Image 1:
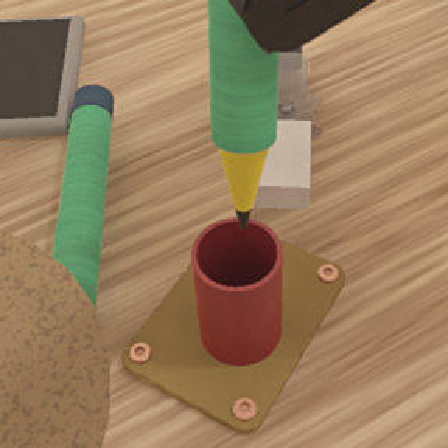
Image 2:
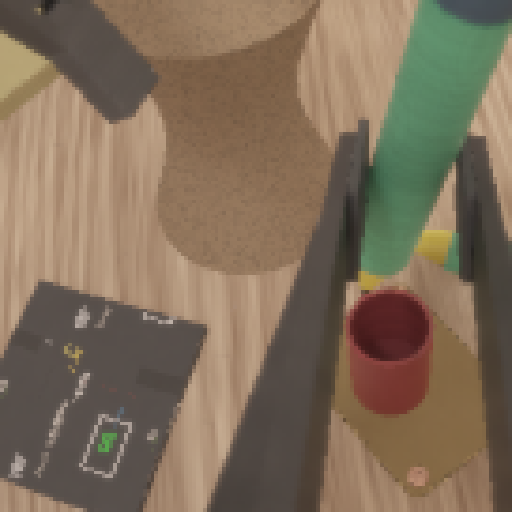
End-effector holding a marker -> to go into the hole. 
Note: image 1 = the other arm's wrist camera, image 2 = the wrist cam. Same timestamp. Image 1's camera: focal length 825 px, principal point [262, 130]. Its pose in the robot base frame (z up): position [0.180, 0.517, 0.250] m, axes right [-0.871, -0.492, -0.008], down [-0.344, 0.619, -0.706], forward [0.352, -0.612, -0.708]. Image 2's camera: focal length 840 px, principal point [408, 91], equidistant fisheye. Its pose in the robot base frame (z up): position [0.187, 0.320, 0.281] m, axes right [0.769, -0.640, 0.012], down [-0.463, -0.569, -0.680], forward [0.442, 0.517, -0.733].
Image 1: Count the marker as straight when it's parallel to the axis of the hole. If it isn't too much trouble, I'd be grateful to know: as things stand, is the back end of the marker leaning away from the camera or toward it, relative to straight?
Away

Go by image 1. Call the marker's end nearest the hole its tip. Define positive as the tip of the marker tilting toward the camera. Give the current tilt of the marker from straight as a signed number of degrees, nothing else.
12

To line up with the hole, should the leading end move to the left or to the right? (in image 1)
Left

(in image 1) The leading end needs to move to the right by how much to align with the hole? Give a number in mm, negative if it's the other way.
-2.0

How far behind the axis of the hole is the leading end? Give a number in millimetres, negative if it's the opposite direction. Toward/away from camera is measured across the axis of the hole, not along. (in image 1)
-6.4

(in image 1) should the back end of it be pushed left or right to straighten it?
left

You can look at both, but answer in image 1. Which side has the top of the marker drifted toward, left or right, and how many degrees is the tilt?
Right, 2°
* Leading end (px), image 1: [243, 227]
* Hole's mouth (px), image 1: [236, 253]
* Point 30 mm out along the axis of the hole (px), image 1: [233, 180]
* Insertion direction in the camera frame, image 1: [0.01, 0.71, 0.71]
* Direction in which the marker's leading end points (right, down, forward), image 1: [-0.02, 0.83, 0.55]
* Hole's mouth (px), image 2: [389, 326]
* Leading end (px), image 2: [363, 292]
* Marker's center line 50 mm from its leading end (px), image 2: [397, 200]
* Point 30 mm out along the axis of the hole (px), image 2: [388, 272]
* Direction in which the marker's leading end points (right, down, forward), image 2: [-0.19, 0.60, 0.78]
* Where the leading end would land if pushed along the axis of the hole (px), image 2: [365, 325]
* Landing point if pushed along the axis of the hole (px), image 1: [245, 272]
